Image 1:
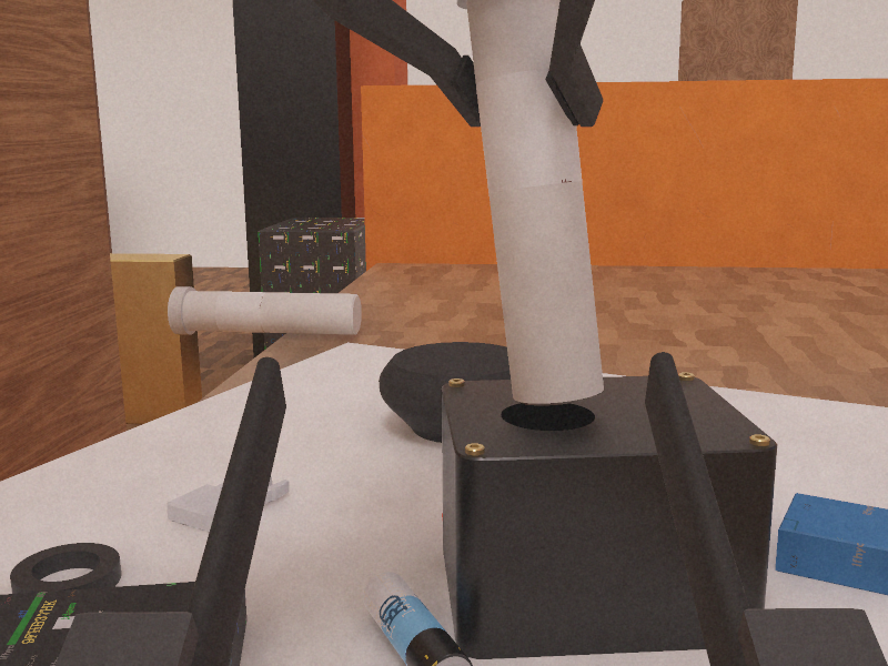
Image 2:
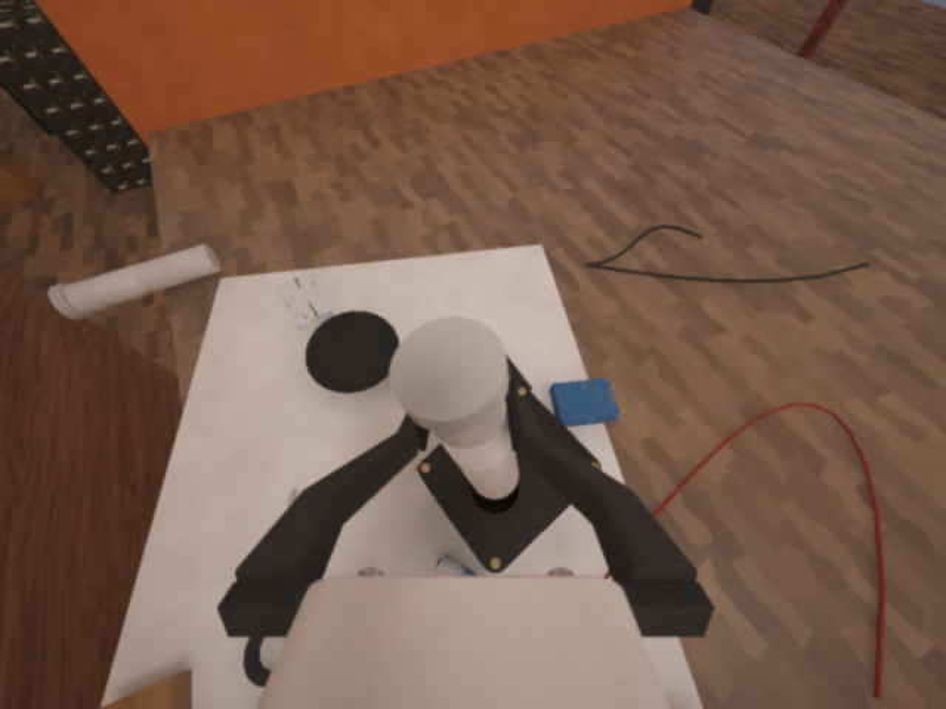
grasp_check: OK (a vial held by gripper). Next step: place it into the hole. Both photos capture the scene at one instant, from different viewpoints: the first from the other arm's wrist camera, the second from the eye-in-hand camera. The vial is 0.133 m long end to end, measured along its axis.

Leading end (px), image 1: (558, 396)
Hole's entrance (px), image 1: (547, 415)
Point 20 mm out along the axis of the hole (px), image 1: (548, 353)
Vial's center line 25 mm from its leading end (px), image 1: (549, 318)
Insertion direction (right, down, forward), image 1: [0.01, 0.97, 0.23]
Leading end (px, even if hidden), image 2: (494, 473)
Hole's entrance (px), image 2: (494, 487)
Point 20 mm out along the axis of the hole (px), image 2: (496, 480)
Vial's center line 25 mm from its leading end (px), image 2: (489, 462)
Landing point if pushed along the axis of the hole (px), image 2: (494, 475)
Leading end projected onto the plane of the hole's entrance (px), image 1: (558, 409)
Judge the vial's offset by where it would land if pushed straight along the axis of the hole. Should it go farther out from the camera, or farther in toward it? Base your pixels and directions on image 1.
Farther in toward the camera, 6 mm.
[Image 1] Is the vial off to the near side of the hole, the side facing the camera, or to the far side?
far
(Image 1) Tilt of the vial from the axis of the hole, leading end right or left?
Right
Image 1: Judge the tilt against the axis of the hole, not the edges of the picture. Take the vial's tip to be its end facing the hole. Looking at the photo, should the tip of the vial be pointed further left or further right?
It should be pointed further left.
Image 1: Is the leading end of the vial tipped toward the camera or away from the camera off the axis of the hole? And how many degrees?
5° toward
